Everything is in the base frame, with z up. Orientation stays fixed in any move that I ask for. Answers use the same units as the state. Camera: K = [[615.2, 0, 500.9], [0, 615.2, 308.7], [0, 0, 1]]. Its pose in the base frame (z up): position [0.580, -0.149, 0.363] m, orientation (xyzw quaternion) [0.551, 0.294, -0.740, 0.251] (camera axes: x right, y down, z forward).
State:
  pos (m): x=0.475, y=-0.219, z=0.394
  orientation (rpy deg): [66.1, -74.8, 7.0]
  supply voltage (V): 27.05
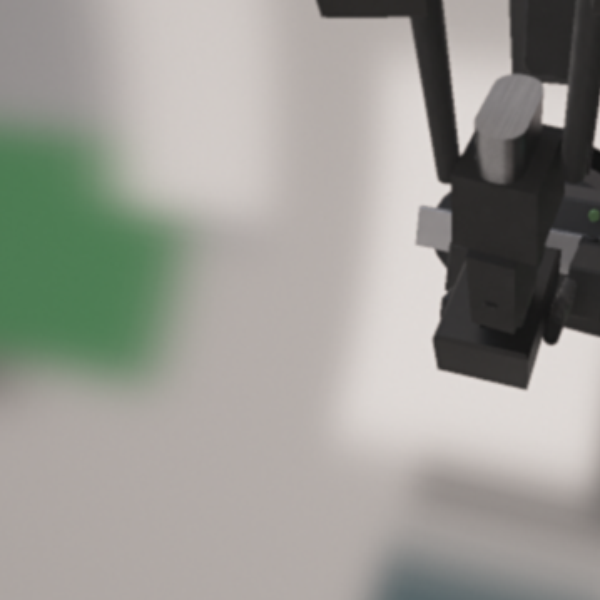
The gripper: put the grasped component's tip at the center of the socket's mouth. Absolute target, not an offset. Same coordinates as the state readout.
x=0.475, y=-0.220, z=0.394
